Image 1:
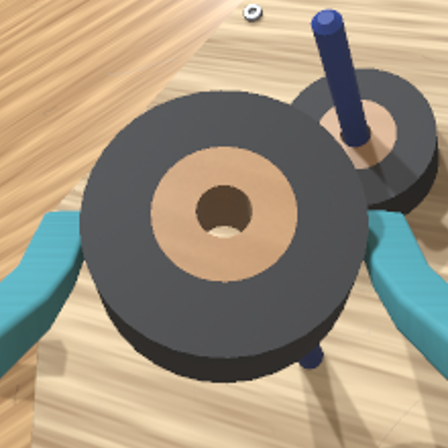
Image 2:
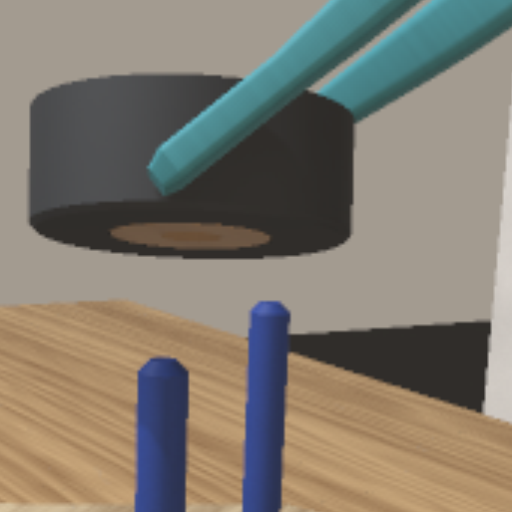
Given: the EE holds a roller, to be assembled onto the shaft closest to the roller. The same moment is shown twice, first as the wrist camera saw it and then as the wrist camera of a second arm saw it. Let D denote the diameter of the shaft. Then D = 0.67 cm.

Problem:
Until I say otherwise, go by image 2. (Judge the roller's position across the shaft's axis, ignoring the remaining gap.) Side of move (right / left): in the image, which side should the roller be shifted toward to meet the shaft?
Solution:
Left
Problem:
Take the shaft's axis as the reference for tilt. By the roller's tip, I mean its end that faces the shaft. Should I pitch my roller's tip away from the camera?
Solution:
Yes.
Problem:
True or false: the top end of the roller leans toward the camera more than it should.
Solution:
False
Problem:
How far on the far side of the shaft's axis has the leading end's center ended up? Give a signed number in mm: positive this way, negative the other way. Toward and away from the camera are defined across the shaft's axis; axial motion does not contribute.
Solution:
0.0
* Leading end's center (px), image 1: x=224, y=250
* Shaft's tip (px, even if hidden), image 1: x=247, y=265
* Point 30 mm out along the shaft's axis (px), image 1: x=199, y=194
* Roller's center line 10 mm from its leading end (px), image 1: x=224, y=224
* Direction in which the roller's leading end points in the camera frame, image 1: [0.00, 0.54, 0.84]
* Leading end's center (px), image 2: x=191, y=236
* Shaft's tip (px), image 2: x=163, y=359
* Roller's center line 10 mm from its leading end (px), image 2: x=192, y=157
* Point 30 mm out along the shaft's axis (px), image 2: x=169, y=120
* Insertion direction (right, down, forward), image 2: [-0.05, 0.95, 0.30]
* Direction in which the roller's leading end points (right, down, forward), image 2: [-0.02, 1.00, 0.04]
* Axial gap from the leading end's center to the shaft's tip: 15.9 mm
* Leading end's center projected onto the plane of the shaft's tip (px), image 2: x=187, y=360
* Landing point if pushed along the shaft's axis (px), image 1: x=247, y=282
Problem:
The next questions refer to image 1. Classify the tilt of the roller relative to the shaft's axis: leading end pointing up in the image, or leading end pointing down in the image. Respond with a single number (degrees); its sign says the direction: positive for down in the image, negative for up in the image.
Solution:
0
